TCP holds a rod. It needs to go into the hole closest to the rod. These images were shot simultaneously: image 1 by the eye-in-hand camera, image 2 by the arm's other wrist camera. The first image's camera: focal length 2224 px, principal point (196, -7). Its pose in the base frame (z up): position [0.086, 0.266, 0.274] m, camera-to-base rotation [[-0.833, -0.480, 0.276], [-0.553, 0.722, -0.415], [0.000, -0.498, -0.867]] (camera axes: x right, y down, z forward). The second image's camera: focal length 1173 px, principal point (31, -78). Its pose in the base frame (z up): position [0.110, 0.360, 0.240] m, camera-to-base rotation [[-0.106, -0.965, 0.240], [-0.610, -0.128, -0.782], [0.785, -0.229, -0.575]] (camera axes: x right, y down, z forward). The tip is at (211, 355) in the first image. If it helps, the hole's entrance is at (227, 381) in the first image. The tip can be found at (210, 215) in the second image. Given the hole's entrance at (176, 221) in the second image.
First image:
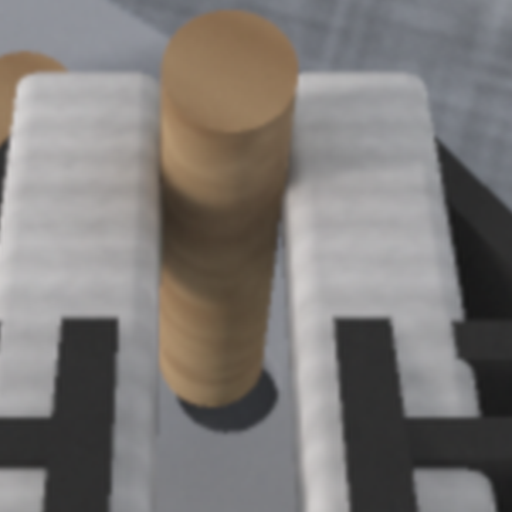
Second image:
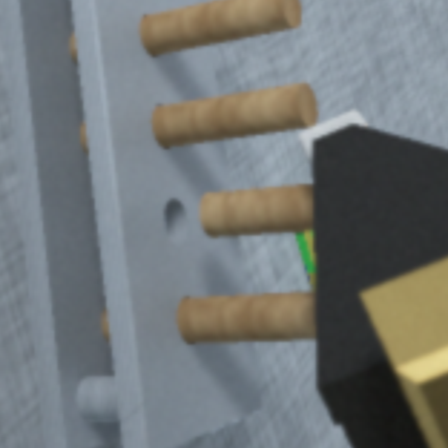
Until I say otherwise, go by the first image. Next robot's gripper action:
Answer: Move the rod 0.9 mm right and 0.7 mm away from the camera. Then slide it straight in.
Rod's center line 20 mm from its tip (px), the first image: (222, 190)
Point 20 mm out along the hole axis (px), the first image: (232, 227)
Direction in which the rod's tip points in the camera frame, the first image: [-0.02, 0.50, 0.87]
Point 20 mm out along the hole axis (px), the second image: (325, 207)
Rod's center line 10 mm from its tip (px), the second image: (286, 209)
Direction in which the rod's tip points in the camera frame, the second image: [-0.79, 0.21, 0.57]
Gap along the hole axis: 5.5 mm
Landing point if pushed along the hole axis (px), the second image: (171, 219)
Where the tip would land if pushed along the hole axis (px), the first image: (210, 393)

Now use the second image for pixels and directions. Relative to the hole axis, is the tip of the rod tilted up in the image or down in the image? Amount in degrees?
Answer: 1° up
